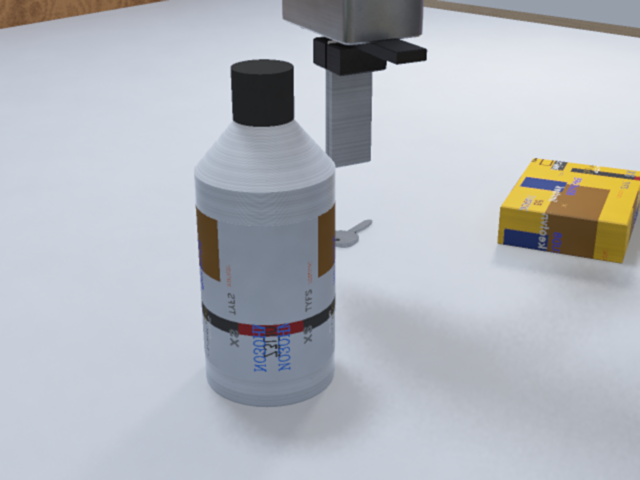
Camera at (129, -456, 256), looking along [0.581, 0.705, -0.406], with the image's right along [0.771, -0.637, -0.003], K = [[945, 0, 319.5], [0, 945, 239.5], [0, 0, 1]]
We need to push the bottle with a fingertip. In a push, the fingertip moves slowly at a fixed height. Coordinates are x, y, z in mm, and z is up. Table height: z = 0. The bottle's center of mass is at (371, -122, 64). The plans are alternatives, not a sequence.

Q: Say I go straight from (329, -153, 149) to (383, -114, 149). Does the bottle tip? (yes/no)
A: yes

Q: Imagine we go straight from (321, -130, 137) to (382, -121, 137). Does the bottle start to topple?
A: Yes
